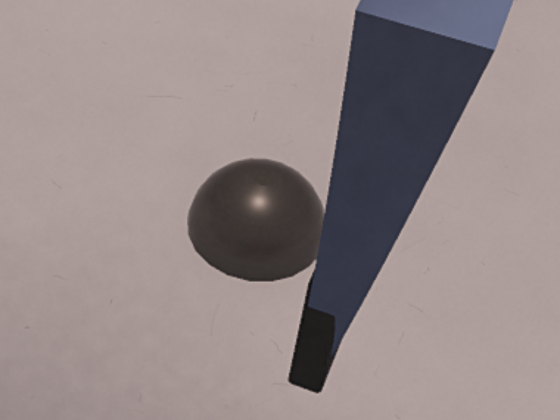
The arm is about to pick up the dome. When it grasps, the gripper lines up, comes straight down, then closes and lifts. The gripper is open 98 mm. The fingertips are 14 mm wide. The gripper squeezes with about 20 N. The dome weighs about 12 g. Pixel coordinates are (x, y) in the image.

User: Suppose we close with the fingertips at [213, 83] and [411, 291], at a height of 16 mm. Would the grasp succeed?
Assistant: No.
